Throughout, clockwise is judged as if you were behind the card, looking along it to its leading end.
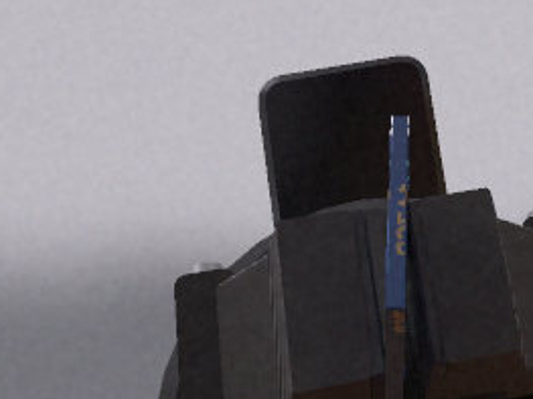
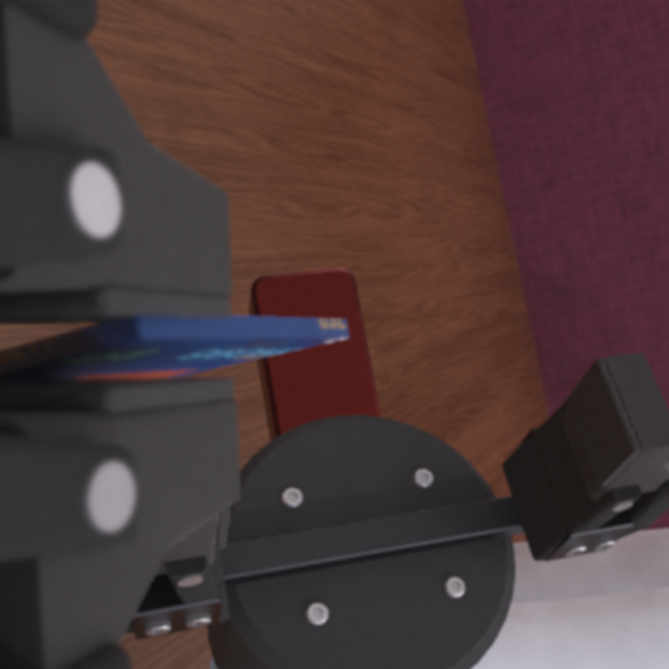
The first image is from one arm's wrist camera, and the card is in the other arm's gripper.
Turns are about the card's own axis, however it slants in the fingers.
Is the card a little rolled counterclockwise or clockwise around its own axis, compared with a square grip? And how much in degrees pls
Counterclockwise, 10°
